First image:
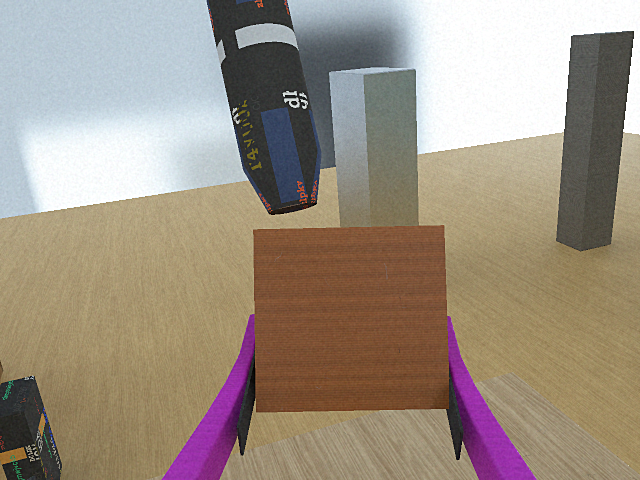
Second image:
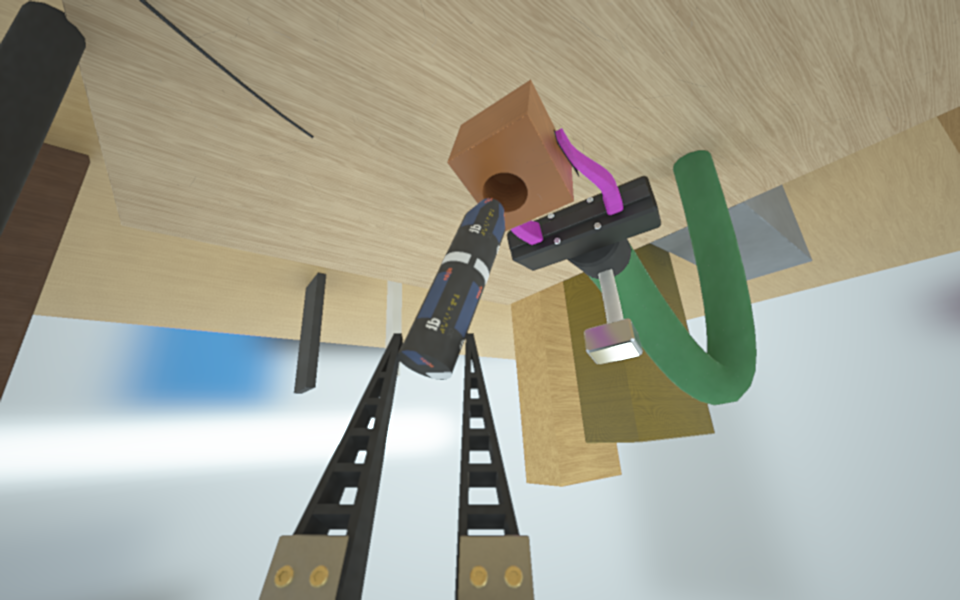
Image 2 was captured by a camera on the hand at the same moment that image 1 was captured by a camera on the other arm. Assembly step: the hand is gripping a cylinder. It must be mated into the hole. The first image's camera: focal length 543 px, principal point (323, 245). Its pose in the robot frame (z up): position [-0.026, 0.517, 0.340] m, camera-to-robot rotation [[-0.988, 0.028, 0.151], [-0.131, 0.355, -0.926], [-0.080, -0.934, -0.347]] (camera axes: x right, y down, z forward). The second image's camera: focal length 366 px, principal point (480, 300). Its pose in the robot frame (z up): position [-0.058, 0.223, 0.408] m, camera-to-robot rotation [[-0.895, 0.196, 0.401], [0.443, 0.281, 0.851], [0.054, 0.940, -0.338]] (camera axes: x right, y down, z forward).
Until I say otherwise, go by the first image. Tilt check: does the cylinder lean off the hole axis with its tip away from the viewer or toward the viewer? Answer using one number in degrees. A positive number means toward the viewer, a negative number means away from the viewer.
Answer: 1

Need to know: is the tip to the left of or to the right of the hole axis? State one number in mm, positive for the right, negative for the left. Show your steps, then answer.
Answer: Tip at (292, 208), hole at (323, 234)
Gap along the axis ≈ 7.2 mm
Pushed straight in, it lands at (293, 234)
Its miss has a component of 29.6 px to the left
Scale that way ≈ 3.62 px/mm
Offset = 29.6 / 3.62 = 8.2 mm
=> -8.2

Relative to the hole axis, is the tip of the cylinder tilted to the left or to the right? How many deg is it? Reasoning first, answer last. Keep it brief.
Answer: Tip at (292, 208)
50 mm back along its center line: (254, 36)
If it were straight, that would be at (289, 31)
The difference has a component of 35.1 px to the left
At about 3.56 px/mm, that's 35.1 / 3.56 = 9.9 mm
Its tail end leans asin(9.9 / 50) = 11° that way, so its tip points to the right
=> 11° right

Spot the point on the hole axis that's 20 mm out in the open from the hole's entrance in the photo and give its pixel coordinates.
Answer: (321, 162)

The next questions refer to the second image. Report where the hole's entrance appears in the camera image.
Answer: (505, 193)

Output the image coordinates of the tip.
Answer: (491, 208)

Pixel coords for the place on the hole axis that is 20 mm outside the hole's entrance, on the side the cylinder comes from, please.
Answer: (501, 216)

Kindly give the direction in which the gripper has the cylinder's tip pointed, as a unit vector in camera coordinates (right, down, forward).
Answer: [0.29, -0.79, 0.55]

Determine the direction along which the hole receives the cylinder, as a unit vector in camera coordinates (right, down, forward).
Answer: [0.13, -0.75, 0.65]

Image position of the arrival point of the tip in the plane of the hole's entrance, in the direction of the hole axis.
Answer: (492, 200)
